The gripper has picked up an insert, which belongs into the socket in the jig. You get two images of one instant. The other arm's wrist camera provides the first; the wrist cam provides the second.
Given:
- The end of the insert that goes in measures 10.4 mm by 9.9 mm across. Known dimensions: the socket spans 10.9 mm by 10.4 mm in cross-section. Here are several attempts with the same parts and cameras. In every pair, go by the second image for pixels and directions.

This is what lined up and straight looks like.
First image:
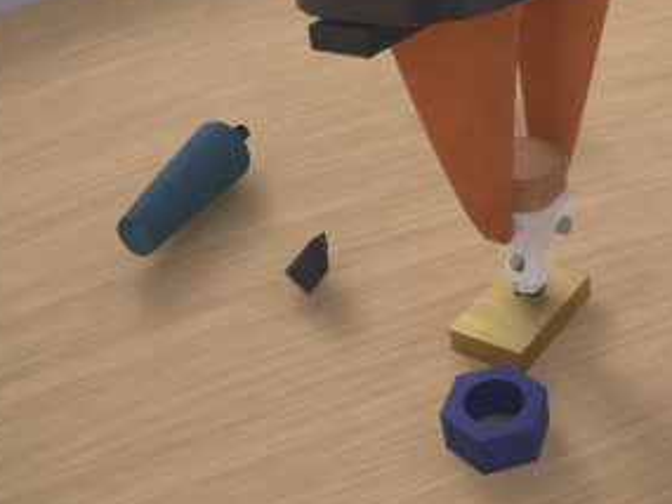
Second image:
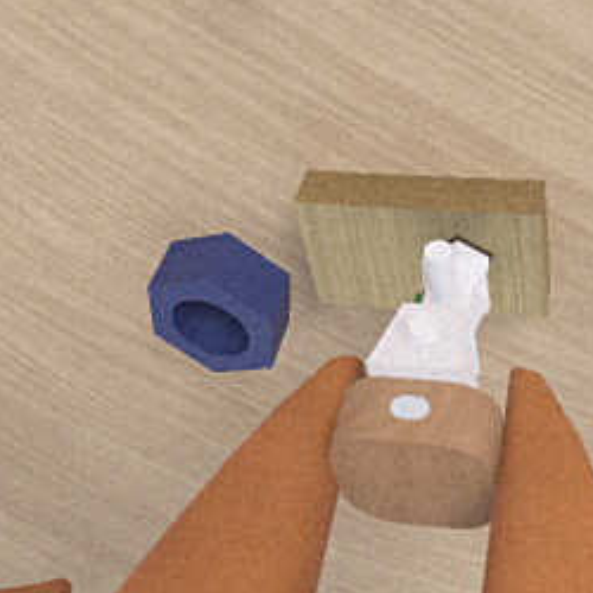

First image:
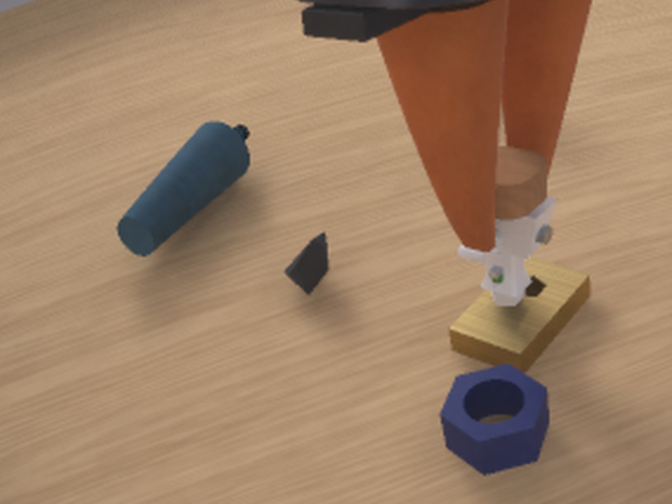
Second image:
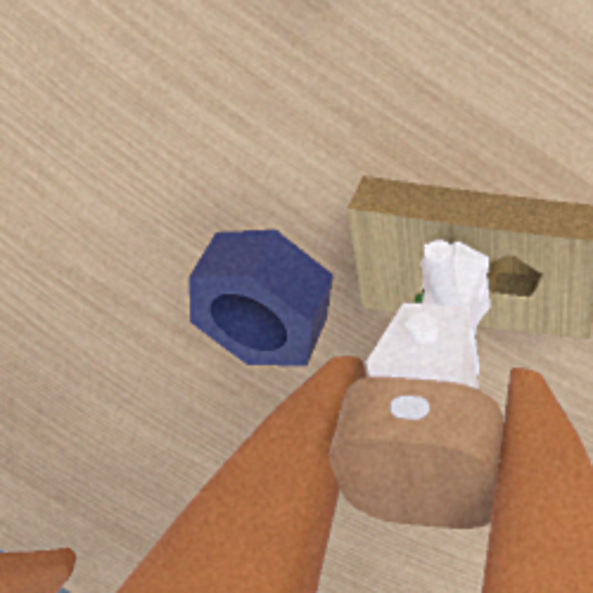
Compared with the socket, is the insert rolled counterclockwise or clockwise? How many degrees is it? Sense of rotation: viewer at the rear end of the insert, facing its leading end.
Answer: 3 degrees counterclockwise
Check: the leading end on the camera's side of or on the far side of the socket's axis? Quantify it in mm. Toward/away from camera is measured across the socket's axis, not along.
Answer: 1 mm to the camera's side
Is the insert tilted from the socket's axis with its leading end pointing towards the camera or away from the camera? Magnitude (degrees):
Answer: 1 degree away
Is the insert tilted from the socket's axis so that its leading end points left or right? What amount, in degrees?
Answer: 4 degrees left
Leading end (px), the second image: (460, 262)
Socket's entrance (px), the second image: (511, 278)

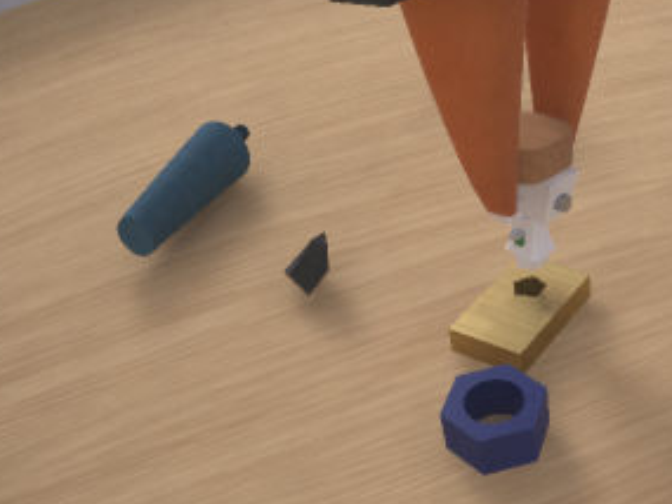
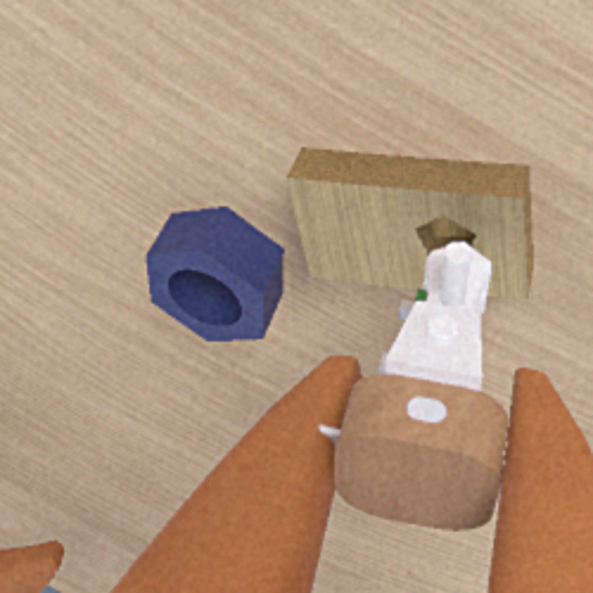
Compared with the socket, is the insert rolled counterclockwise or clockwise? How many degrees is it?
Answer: 10 degrees clockwise
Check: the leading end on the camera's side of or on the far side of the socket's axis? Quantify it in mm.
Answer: 2 mm to the camera's side
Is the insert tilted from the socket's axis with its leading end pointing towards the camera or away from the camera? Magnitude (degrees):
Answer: 1 degree away
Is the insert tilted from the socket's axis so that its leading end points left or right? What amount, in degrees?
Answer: 2 degrees left
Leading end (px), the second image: (460, 262)
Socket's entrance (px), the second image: (446, 239)

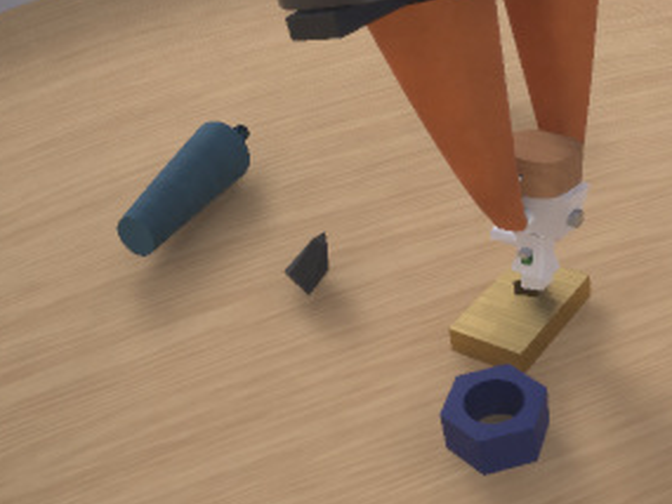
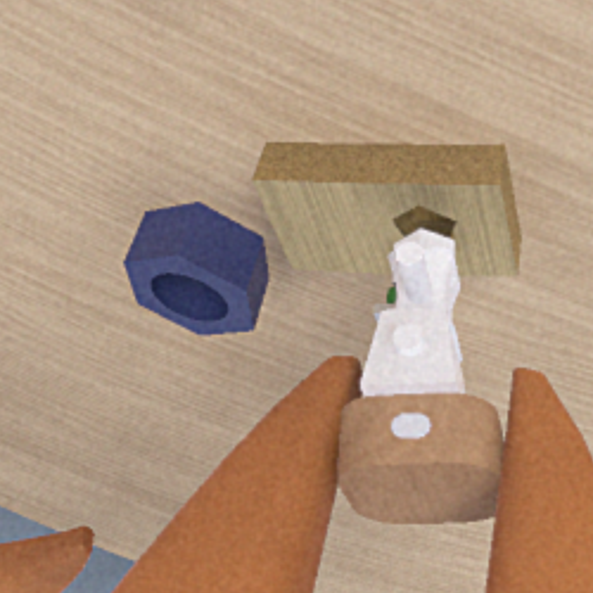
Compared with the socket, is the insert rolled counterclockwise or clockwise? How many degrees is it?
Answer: 2 degrees clockwise
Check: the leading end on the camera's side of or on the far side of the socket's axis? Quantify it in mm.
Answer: 2 mm to the far side
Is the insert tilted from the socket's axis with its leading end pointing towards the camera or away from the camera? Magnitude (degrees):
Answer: 2 degrees away
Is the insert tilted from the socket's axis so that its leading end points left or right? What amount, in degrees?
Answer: 7 degrees left
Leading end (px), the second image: (425, 247)
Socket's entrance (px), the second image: (425, 227)

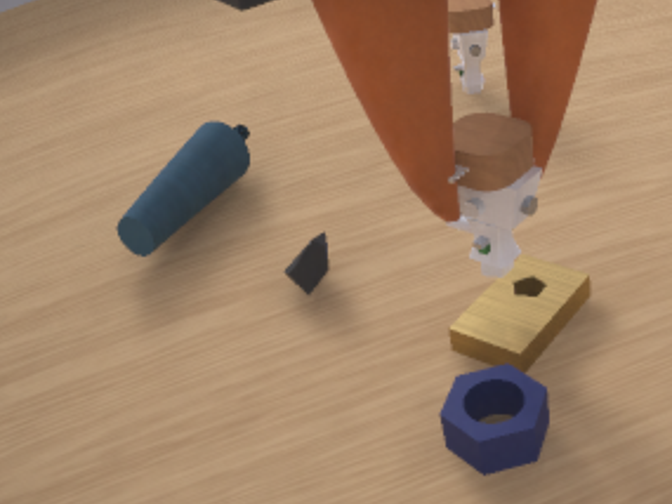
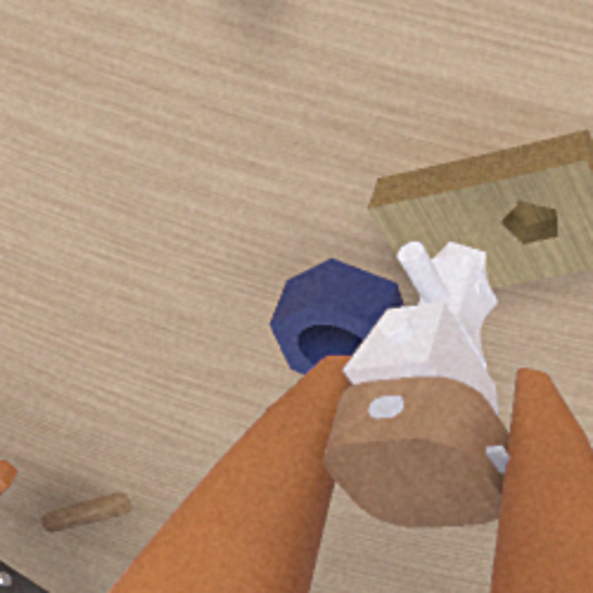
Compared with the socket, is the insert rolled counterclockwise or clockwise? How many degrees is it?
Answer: 1 degree clockwise
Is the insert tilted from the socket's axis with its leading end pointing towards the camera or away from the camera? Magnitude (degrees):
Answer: 0 degrees
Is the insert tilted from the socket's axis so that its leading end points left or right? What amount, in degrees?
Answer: 0 degrees
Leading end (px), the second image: (461, 262)
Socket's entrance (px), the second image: (531, 223)

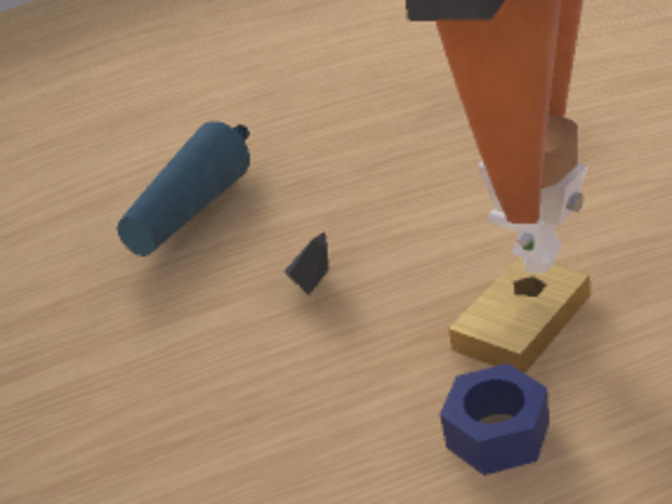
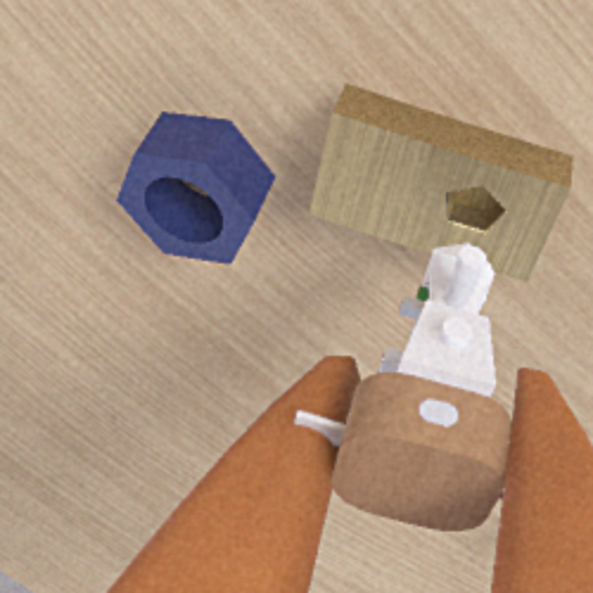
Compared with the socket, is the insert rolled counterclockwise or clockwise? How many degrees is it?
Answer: 1 degree counterclockwise
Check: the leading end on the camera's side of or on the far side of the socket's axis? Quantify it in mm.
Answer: 4 mm to the far side
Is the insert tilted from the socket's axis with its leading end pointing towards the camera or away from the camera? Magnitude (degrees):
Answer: 0 degrees
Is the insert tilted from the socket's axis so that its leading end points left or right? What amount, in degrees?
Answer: 0 degrees
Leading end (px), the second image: (460, 262)
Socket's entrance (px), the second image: (474, 209)
